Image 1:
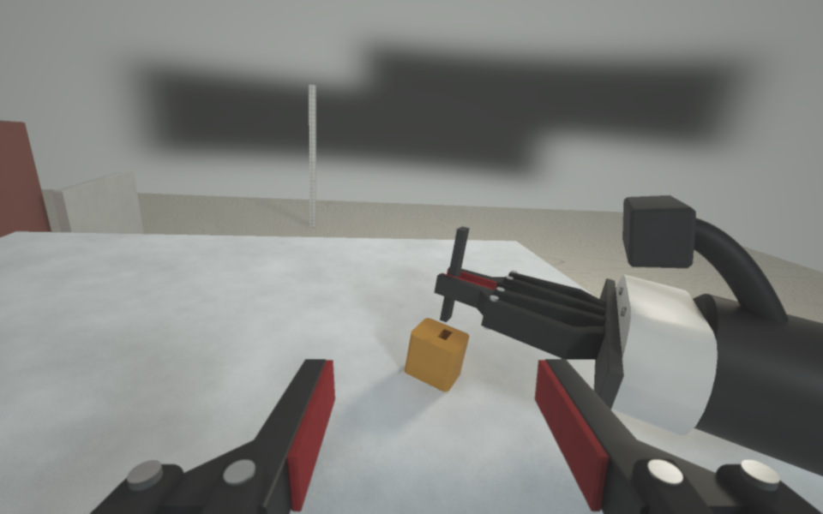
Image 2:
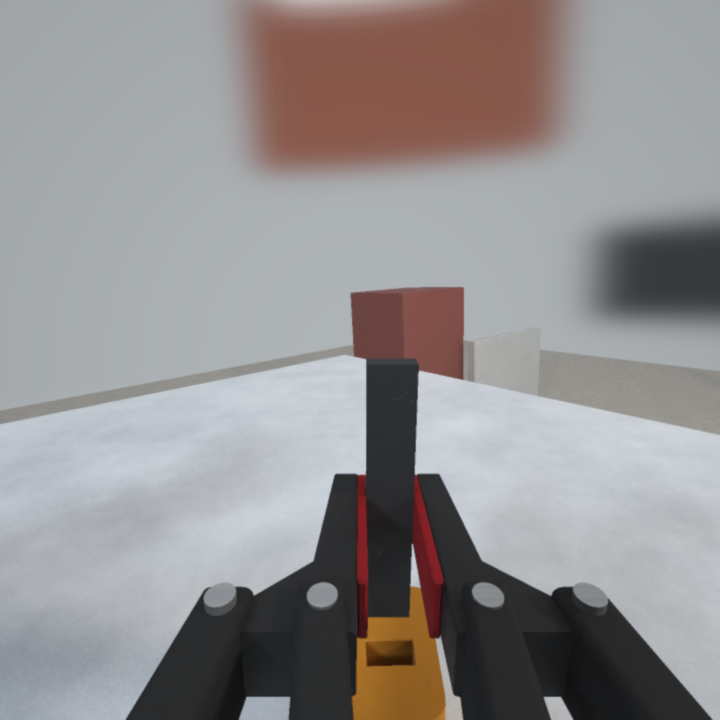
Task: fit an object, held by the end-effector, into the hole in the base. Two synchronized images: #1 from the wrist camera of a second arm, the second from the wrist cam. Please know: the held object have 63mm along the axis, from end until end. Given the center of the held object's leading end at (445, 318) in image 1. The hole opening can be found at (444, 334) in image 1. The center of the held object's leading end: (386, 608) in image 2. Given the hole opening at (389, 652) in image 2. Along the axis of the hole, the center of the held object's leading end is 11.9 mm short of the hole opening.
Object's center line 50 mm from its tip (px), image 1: (459, 248)
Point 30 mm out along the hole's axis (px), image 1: (453, 295)
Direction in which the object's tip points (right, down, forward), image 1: [-0.14, 0.94, 0.31]
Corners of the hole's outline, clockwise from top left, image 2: (365, 640), (411, 639), (414, 664), (365, 665)
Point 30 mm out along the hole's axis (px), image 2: (385, 554)
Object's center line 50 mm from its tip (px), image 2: (390, 420)
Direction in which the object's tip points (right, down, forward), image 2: [0.00, 0.97, 0.25]
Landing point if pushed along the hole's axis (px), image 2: (388, 645)
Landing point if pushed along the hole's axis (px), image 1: (442, 333)

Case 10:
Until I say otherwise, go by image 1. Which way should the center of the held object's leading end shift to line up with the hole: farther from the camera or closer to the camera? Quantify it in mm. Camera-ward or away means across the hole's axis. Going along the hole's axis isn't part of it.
0 mm

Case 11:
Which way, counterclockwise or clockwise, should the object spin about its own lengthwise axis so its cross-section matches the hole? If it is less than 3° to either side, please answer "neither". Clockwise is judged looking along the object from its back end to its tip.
neither

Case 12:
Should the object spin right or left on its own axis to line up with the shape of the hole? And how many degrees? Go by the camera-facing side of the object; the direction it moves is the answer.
Left, 1°

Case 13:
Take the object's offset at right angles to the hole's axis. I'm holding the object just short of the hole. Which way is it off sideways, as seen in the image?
Left.

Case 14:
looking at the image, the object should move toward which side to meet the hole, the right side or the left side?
the right side

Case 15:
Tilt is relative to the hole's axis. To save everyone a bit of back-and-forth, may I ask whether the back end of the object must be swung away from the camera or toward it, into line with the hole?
Toward

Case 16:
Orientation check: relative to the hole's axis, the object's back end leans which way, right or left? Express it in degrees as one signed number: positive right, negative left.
-1

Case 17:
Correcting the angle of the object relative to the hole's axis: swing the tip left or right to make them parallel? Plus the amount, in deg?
Left, 1°

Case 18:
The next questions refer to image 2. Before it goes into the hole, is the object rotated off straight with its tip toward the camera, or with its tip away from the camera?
It's rotated with its tip toward the camera.

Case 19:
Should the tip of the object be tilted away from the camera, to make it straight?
Yes
